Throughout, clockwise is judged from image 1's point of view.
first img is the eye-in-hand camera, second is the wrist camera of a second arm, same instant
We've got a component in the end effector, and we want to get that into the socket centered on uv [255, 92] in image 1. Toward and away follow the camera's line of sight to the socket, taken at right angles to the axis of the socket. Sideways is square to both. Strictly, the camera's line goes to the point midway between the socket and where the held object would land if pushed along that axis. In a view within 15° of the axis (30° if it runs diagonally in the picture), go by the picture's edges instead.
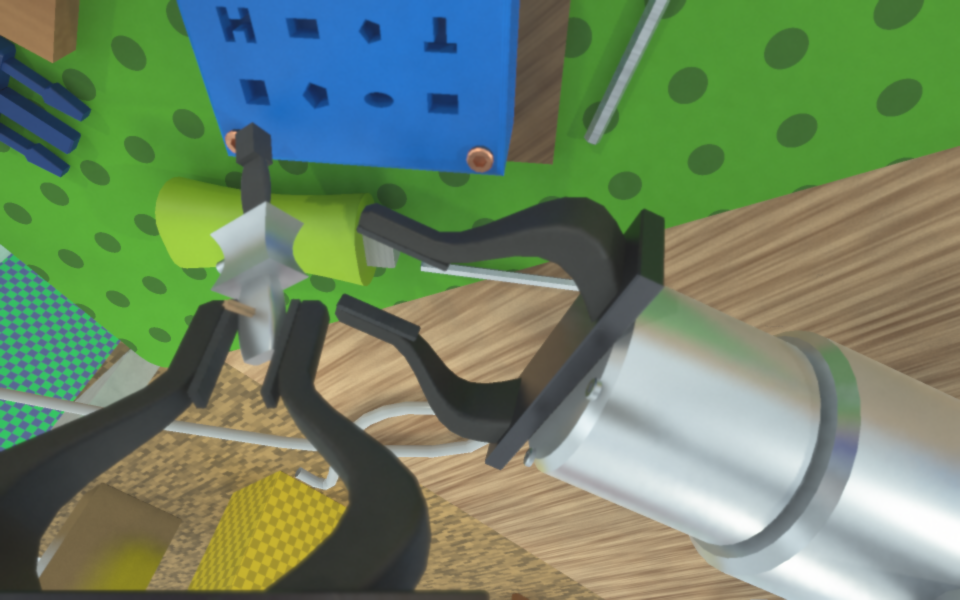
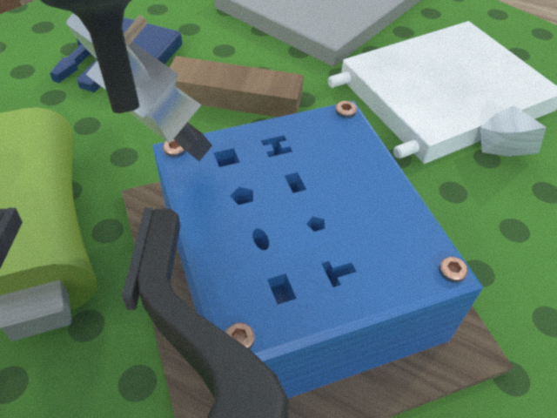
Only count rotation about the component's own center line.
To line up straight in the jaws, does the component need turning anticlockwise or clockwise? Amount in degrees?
Clockwise, 28.2 deg
